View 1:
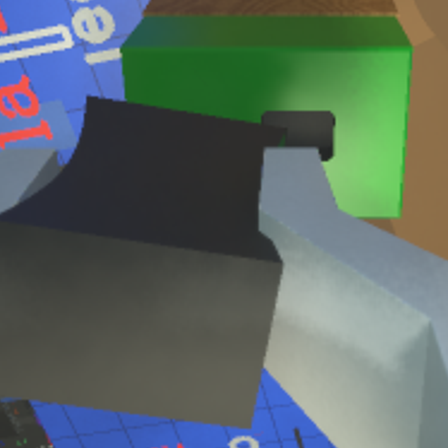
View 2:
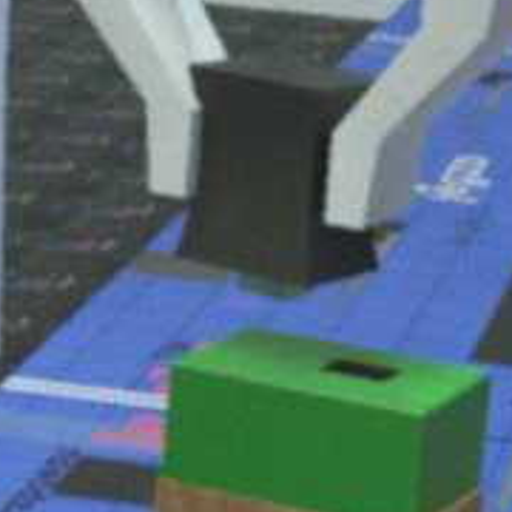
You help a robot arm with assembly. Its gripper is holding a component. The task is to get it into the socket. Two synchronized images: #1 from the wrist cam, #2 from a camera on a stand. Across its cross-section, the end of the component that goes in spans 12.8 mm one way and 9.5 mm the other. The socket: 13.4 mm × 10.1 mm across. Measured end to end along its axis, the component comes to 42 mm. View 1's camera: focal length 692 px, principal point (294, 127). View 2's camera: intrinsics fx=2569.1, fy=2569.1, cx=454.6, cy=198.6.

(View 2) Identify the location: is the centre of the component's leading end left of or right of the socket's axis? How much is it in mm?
left, 17.4 mm

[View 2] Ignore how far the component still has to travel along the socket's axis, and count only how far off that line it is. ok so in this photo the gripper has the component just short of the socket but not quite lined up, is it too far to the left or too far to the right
too far to the left

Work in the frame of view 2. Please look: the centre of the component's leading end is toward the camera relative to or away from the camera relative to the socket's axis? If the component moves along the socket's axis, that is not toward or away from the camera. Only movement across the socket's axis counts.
away

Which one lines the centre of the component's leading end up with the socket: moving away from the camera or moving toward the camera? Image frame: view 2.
toward
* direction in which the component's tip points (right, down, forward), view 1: [0.00, -0.39, 0.92]
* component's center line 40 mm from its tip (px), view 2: (291, 82)
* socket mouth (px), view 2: (361, 370)
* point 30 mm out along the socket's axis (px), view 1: (299, 221)
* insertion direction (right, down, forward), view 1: [0.00, -0.39, 0.92]
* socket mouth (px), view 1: (297, 136)
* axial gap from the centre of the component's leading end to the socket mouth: 11.7 mm
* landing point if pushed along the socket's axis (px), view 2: (269, 352)

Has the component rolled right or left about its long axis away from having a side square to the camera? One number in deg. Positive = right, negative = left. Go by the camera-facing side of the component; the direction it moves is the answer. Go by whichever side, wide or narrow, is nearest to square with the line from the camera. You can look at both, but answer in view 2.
-34
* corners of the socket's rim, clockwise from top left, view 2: (317, 369), (339, 358), (404, 371), (383, 383)
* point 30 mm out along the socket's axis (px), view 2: (375, 213)

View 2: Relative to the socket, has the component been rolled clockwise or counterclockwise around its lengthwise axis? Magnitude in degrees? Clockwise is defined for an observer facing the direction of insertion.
clockwise, 10°

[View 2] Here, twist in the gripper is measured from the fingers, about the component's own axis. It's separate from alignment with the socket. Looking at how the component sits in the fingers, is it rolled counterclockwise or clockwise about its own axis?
clockwise
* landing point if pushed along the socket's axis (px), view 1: (193, 136)
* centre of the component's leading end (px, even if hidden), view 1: (184, 164)
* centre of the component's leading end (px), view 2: (274, 292)
